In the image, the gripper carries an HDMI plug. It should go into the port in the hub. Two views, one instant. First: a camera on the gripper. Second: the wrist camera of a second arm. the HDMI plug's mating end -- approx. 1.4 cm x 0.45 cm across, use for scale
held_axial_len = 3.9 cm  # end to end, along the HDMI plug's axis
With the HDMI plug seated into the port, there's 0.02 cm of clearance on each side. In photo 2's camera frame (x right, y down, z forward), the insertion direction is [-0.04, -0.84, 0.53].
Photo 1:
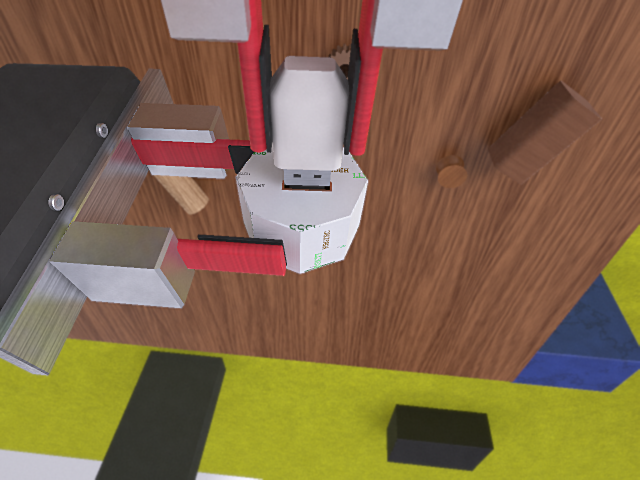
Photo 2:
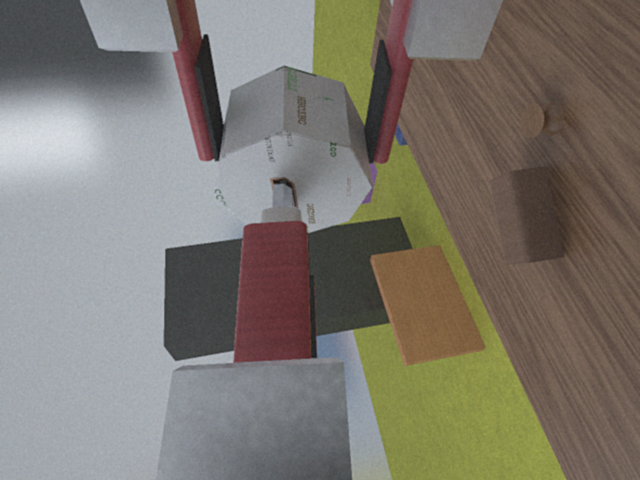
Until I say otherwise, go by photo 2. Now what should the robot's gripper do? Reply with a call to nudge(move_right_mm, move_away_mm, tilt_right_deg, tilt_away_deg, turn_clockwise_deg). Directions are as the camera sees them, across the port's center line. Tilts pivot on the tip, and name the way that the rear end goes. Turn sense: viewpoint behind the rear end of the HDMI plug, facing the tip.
nudge(0.0, 0.0, 0, 0, 0)
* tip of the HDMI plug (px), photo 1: (307, 180)
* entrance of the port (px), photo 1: (307, 183)
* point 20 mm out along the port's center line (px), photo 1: (308, 132)
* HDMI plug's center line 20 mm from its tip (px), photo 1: (308, 129)
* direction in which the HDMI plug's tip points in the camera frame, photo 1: [-0.04, 0.58, 0.81]
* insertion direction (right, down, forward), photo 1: [-0.04, 0.58, 0.81]
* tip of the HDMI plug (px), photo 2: (285, 200)
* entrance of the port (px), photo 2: (285, 196)
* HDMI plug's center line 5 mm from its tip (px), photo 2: (285, 215)
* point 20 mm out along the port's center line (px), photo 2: (284, 261)
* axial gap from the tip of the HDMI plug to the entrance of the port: 1 mm
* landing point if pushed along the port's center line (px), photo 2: (285, 196)
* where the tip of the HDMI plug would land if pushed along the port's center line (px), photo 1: (307, 183)
